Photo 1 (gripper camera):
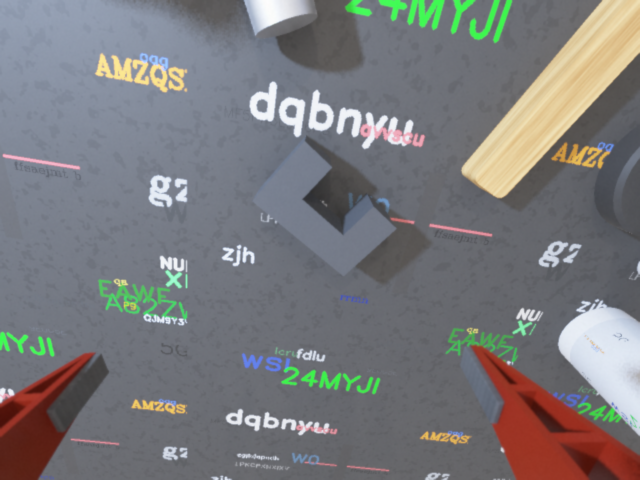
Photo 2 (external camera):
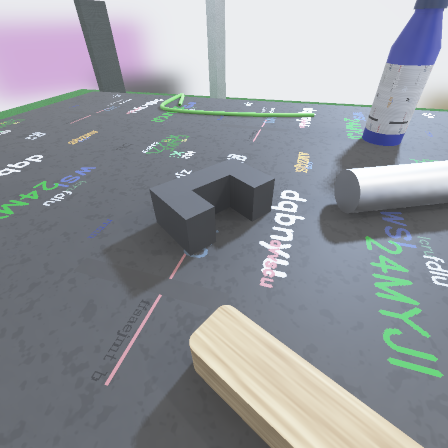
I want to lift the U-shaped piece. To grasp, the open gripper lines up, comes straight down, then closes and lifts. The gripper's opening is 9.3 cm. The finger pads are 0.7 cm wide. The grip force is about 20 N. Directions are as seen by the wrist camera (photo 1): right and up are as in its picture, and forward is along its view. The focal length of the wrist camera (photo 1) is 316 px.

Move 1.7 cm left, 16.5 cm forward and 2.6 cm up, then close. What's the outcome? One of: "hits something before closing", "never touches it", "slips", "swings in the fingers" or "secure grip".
hits something before closing

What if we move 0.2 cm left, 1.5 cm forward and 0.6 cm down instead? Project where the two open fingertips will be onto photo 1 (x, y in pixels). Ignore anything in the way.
(131, 362) and (433, 356)

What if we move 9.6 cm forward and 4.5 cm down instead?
(220, 376) and (385, 373)

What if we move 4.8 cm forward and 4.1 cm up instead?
(185, 219) and (409, 214)
